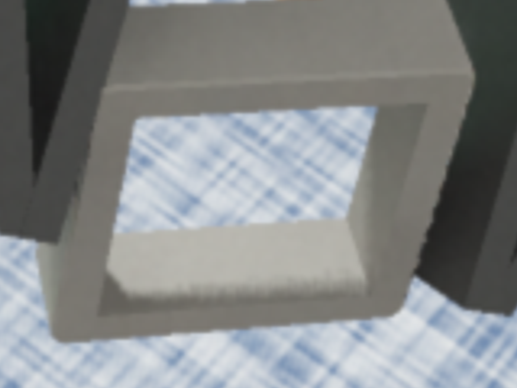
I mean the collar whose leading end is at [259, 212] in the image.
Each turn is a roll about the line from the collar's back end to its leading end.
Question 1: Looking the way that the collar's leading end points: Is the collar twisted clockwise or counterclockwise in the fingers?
Clockwise
